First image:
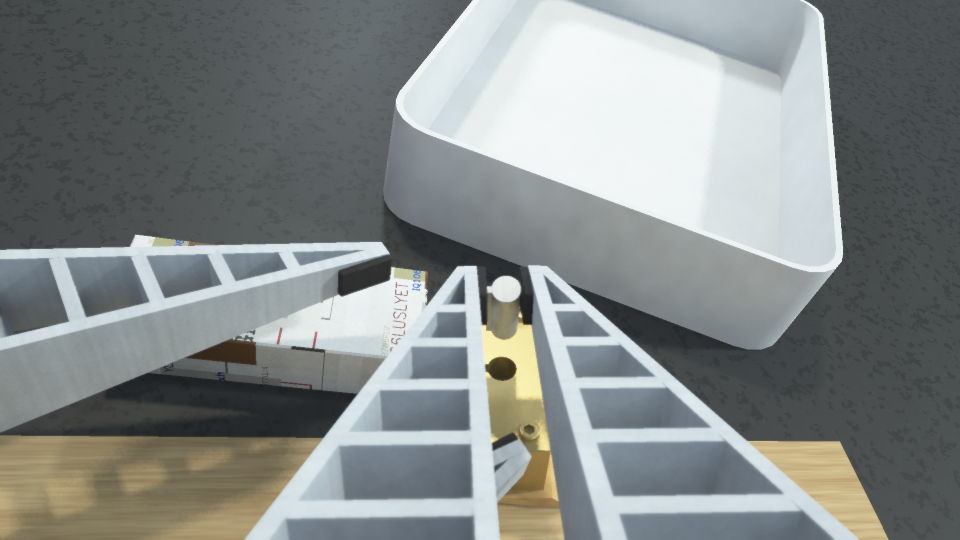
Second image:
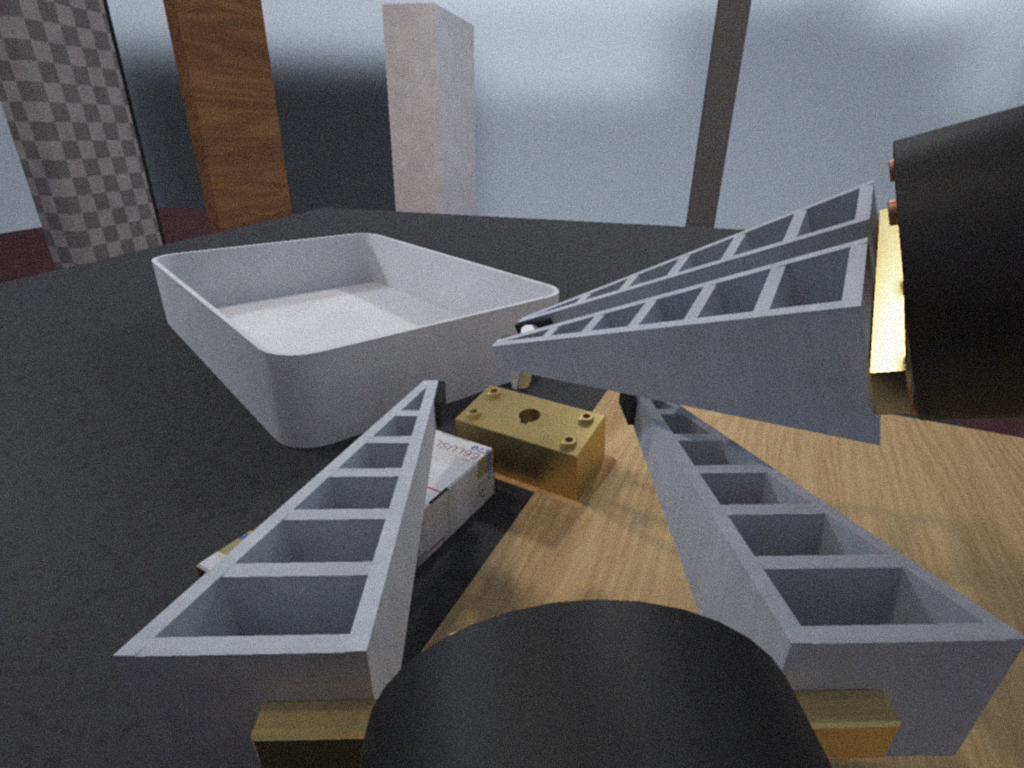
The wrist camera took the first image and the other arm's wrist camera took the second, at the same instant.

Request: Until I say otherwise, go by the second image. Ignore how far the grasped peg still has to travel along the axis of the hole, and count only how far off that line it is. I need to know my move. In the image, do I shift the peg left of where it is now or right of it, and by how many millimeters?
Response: Right of it, 2.7 mm
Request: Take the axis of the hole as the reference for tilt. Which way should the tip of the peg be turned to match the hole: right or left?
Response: Right
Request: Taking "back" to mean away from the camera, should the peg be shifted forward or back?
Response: forward
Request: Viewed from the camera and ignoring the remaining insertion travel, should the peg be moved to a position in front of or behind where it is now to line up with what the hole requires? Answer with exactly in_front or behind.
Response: in_front
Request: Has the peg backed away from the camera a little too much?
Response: Yes
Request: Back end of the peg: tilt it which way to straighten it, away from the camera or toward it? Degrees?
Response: Away from the camera, 10°
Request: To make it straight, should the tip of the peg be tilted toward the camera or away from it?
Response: The tip should be tilted 10° toward the camera.
